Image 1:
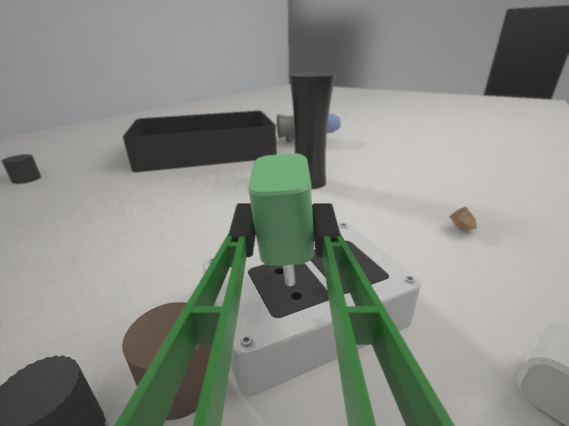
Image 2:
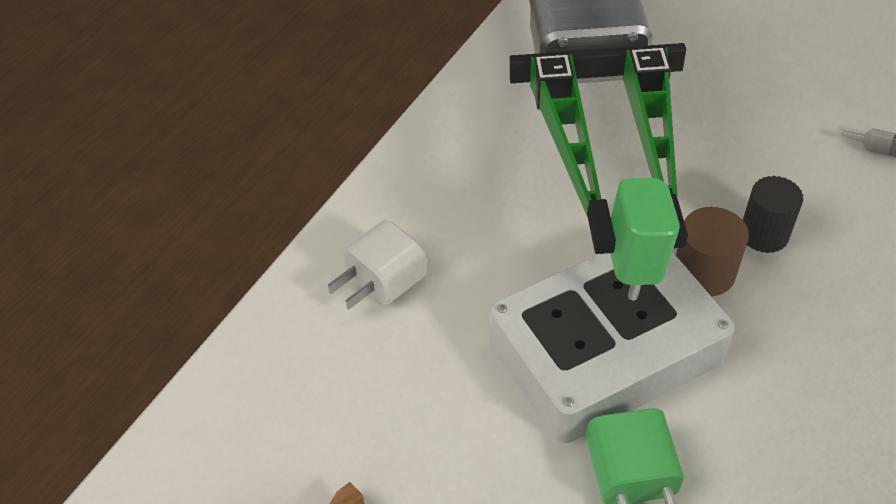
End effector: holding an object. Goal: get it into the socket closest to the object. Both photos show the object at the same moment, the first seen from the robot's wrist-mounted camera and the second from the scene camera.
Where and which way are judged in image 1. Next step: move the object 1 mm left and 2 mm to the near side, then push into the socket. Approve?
Not yet. That move goes the wrong way. Swing the object's top 4.2° right and 3.7° to the far side, pivoting on its bottom. Twist it 24.6° counterclockwise, as seen from its top. Shift the object 1 mm left and 2 mm to the far side. Then push it straight in.
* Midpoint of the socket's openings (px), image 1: x=287, y=282
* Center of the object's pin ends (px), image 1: x=290, y=267
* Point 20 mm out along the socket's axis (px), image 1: x=286, y=248
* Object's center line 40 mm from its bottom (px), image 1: x=281, y=189
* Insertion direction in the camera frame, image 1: [0.02, 0.88, 0.48]
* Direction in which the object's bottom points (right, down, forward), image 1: [0.09, 0.84, 0.53]
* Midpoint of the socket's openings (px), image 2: x=629, y=299
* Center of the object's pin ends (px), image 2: x=628, y=280
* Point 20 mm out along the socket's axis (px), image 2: x=634, y=272
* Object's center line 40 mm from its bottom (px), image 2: x=645, y=217
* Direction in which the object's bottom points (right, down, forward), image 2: [-0.06, 0.67, 0.74]
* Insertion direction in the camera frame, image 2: [0.01, 0.62, 0.78]
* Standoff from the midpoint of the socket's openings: 11 mm
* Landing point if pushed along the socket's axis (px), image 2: x=625, y=295
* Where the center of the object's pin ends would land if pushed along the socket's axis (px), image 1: x=290, y=286
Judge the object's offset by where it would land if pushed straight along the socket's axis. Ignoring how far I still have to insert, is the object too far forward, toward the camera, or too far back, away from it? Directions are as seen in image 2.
It's too far back.
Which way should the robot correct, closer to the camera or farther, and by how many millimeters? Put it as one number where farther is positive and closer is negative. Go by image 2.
-2 mm
